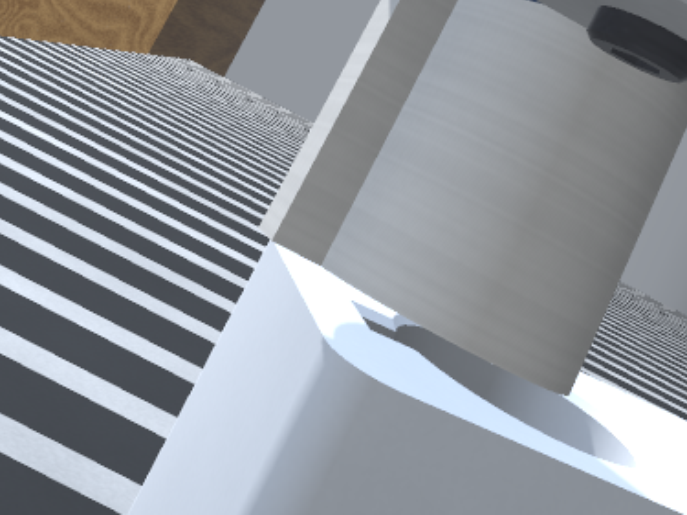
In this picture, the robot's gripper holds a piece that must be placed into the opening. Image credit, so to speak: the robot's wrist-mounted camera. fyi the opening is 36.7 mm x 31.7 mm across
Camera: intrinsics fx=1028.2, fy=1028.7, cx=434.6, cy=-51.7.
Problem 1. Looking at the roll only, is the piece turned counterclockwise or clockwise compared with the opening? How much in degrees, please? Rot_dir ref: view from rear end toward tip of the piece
clockwise, 1 deg
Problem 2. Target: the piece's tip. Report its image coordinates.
(434, 320)
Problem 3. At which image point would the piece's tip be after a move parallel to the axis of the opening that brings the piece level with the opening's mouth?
(414, 360)
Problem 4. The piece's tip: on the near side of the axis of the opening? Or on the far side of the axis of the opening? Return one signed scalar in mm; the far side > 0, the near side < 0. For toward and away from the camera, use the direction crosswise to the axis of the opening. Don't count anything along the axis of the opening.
-17.0
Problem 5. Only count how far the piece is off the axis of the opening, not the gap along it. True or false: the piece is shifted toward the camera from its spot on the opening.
True
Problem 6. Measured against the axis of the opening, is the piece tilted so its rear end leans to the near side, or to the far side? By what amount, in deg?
far side, 6 deg
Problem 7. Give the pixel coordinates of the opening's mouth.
(517, 384)
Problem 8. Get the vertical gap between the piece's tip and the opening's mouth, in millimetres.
4.6 mm
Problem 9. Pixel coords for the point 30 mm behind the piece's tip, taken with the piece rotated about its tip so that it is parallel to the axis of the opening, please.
(556, 67)
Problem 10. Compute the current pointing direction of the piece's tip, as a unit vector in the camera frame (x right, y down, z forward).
[-0.45, 0.86, -0.24]
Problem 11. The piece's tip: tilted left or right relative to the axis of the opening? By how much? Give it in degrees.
right, 1 deg
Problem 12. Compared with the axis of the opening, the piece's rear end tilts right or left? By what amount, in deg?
left, 1 deg
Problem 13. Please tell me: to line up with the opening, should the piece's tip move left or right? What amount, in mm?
right, 11.4 mm
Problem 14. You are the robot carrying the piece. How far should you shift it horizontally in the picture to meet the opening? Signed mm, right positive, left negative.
+11.4 mm
